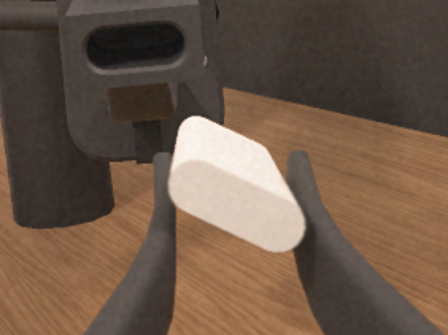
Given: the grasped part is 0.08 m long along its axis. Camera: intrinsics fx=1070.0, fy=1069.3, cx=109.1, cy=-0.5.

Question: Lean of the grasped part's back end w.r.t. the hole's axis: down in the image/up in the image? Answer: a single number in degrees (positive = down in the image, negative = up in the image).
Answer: -10
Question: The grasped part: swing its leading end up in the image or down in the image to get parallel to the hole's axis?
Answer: up
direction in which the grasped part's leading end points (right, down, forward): [0.08, 0.02, 1.00]
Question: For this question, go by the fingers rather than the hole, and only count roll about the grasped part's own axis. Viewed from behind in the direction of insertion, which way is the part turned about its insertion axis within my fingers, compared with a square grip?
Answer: Clockwise
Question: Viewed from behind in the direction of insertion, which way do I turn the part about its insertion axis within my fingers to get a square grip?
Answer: Anticlockwise
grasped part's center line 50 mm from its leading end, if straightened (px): (243,222)
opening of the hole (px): (135,47)
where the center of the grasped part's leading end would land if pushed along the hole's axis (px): (219,129)
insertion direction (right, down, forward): [0.03, -0.14, 0.99]
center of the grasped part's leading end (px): (224,147)
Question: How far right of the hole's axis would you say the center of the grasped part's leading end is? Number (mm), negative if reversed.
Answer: 21
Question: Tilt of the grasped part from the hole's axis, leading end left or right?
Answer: right
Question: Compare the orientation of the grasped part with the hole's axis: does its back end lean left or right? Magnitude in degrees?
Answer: left, 3 degrees
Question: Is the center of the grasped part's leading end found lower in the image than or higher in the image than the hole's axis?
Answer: lower
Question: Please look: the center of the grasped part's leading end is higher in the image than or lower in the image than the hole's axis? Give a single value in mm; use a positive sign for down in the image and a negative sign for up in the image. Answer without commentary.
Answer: 20
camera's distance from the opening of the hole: 26.2 cm
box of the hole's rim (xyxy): [86, 24, 185, 70]
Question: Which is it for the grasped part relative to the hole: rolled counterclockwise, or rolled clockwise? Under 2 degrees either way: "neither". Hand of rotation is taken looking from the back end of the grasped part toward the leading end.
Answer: clockwise
